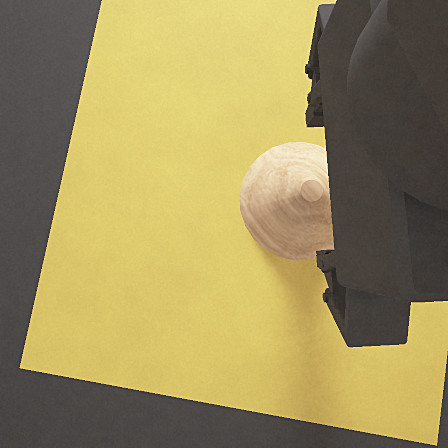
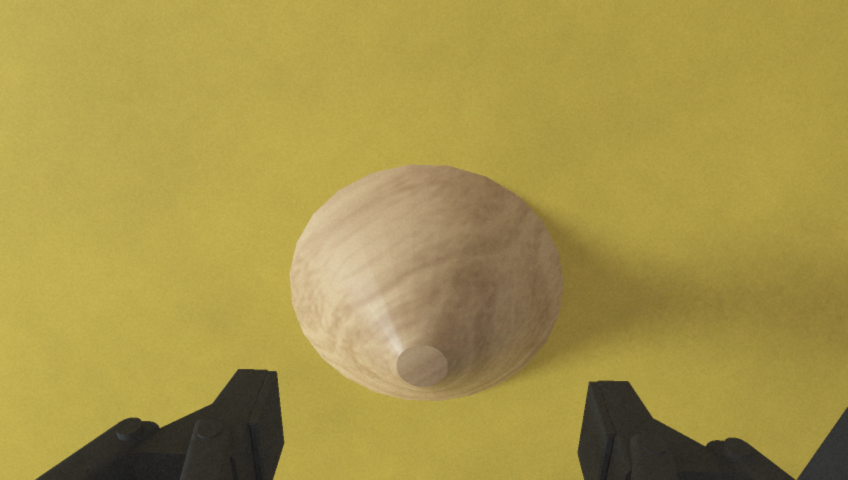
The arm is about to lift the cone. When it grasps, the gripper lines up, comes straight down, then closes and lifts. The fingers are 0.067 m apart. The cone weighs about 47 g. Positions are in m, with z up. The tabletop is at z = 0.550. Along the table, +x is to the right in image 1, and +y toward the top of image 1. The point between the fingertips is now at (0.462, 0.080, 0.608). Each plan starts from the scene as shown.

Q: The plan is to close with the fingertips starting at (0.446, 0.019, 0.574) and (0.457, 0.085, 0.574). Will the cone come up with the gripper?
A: No

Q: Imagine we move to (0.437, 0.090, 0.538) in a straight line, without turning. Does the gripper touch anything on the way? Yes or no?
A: Yes
